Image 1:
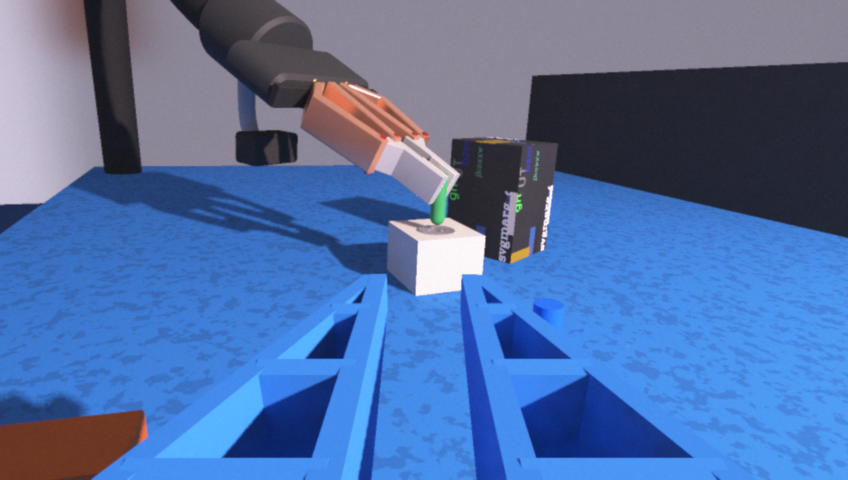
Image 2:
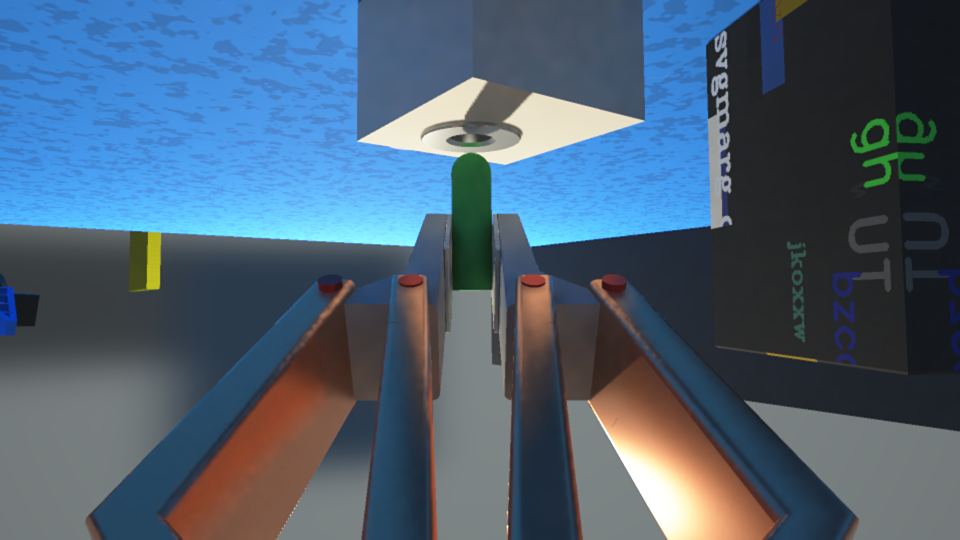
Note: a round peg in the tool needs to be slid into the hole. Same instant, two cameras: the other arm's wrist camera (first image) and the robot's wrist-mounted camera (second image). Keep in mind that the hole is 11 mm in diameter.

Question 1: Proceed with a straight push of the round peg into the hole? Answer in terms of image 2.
Yes. It's lined up and straight, so push it straight in.
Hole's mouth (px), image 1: (436, 229)
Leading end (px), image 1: (436, 224)
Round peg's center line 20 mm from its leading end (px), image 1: (438, 196)
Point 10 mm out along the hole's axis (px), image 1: (437, 215)
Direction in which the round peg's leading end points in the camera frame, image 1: [-0.06, 0.96, 0.27]
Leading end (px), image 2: (470, 153)
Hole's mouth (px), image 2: (470, 140)
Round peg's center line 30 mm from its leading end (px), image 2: (472, 268)
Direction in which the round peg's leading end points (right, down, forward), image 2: [-0.01, -1.00, 0.05]
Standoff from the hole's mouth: 3.3 mm
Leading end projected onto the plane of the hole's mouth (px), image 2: (470, 140)
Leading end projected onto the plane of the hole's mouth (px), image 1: (436, 229)
